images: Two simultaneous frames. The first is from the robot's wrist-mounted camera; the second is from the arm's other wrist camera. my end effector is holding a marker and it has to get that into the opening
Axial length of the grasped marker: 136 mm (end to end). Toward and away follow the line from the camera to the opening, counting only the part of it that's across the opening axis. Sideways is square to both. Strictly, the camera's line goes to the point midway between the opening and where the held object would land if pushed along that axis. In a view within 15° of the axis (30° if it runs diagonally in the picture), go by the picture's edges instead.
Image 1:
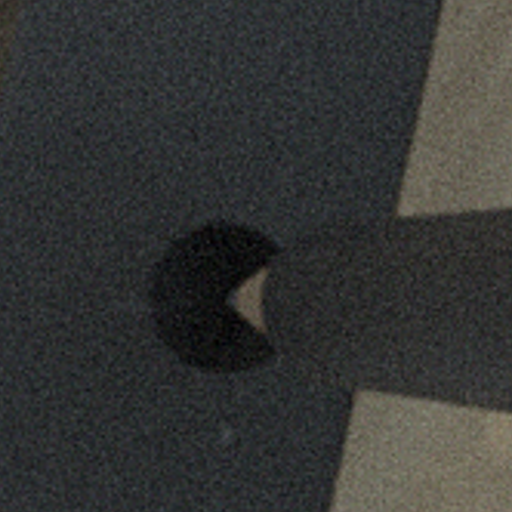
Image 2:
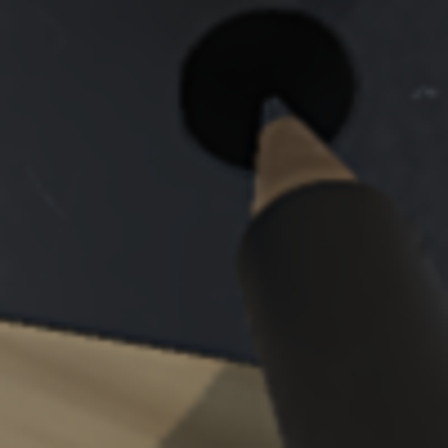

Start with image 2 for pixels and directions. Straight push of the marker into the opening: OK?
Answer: Yes. It's lined up and straight, so slide it straight in.
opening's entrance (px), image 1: (227, 298)
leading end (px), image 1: (234, 299)
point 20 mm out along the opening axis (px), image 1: (300, 301)
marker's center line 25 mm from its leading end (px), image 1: (330, 303)
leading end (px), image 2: (272, 105)
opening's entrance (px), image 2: (267, 94)
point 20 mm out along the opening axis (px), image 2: (306, 201)
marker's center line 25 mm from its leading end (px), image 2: (322, 247)
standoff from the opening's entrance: 2 mm
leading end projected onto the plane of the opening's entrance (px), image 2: (268, 94)
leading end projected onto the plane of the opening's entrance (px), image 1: (227, 299)
